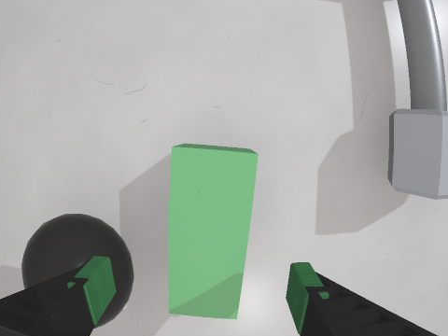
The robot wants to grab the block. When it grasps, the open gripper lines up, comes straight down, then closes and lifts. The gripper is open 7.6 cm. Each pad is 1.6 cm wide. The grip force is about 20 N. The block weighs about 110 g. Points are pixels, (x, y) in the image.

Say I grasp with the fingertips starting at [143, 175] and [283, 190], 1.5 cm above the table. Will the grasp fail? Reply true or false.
false
